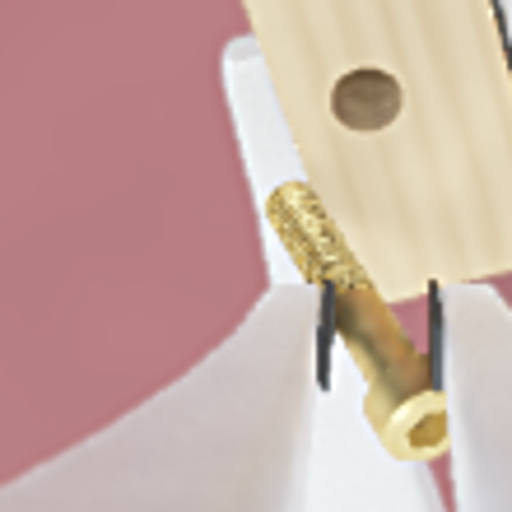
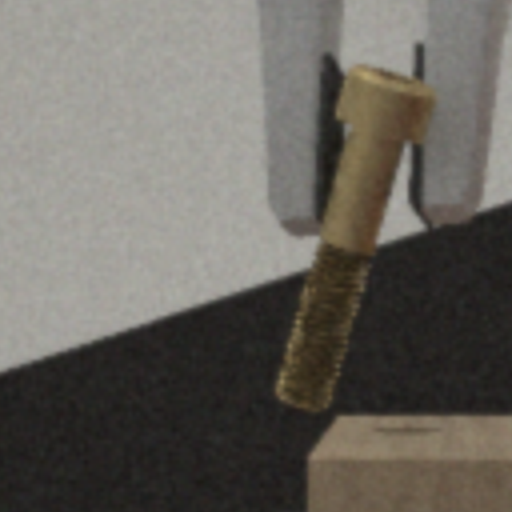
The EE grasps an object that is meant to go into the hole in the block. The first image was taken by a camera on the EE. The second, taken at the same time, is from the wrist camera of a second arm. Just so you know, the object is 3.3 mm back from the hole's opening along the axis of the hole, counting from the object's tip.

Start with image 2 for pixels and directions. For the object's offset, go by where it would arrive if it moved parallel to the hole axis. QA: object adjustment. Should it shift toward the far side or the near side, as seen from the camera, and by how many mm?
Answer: Far side, 5.2 mm
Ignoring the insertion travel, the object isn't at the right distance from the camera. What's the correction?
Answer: Move it farther from the camera.
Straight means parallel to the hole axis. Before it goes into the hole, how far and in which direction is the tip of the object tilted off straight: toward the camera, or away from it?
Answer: 15.1° away from the camera
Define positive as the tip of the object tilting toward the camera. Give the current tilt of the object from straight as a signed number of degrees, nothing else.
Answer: -15.1
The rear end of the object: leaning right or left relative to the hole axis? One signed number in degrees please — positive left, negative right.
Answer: -16.2
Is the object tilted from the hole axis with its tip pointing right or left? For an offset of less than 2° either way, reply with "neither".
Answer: Left
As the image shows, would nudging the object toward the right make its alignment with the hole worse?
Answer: No
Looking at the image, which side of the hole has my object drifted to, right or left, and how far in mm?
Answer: Left, 9.5 mm
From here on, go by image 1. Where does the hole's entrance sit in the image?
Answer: (366, 100)
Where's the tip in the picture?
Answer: (287, 200)
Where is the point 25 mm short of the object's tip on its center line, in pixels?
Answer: (407, 392)
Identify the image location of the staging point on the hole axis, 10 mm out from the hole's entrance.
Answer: (375, 158)
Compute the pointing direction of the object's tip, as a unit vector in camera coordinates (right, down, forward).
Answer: [-0.41, -0.60, 0.69]
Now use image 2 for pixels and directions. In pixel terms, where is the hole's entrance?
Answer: (407, 430)
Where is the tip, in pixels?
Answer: (301, 399)
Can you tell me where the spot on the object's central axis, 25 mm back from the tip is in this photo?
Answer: (380, 126)
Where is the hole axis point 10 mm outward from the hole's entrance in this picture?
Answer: (406, 321)
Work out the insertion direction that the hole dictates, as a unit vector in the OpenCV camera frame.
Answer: [0.00, 1.00, 0.08]
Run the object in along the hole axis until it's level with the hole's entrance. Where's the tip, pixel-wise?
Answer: (301, 436)
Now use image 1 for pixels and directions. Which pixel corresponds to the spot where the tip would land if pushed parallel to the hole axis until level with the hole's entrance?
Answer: (286, 181)
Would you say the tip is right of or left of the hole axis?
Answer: Left
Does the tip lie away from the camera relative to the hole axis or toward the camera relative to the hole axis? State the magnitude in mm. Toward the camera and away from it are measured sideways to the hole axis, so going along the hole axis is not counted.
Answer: Away, 7.4 mm
